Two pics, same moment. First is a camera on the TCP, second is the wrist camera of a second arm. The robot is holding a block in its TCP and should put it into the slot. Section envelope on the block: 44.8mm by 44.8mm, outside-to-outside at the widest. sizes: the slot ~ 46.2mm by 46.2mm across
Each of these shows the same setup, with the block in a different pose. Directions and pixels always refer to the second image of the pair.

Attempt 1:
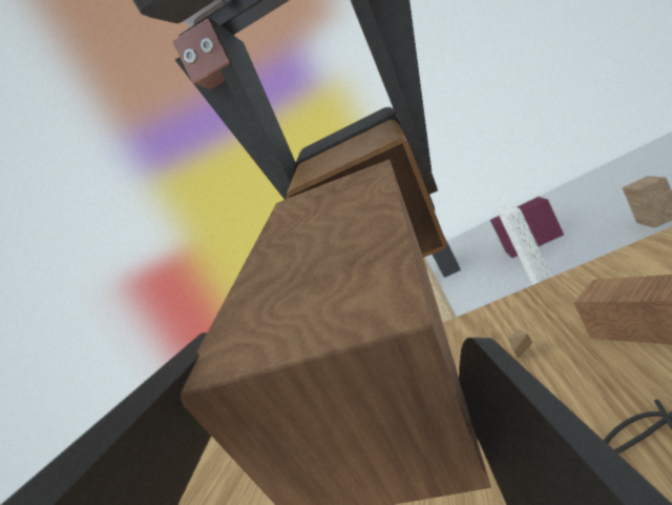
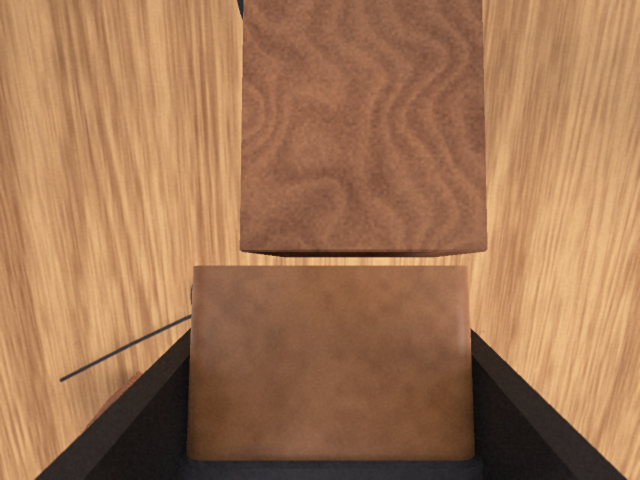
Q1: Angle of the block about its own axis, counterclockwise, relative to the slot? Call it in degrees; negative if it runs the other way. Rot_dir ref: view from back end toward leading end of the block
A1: -4

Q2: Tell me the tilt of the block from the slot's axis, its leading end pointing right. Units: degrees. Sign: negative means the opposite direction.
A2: 0

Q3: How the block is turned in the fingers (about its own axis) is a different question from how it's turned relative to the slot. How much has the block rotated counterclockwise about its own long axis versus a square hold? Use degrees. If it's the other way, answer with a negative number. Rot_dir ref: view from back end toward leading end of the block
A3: +23

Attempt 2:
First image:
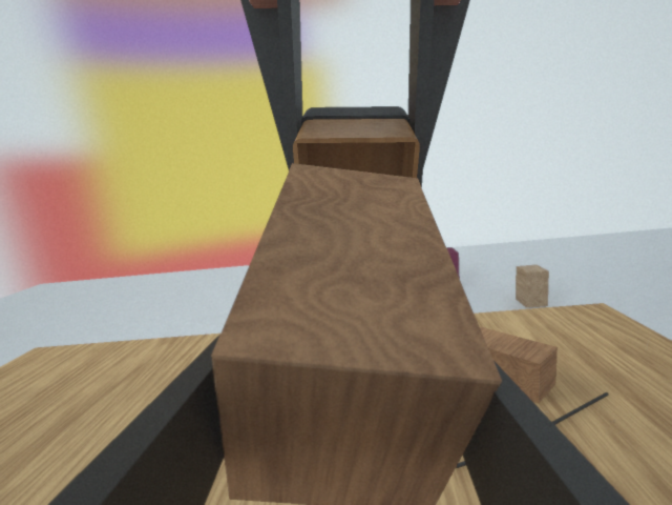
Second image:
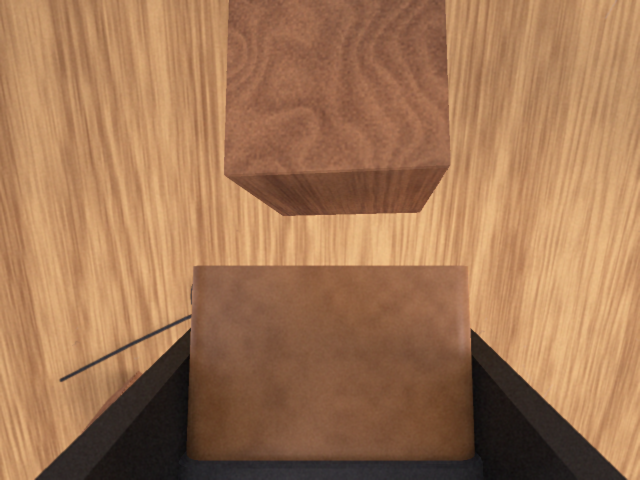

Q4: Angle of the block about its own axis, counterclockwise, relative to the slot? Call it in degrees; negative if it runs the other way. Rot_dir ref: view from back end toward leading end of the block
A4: -7

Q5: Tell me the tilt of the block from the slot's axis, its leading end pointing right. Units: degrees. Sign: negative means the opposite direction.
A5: 0

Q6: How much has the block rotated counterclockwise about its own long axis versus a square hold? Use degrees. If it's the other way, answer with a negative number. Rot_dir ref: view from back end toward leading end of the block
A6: -6
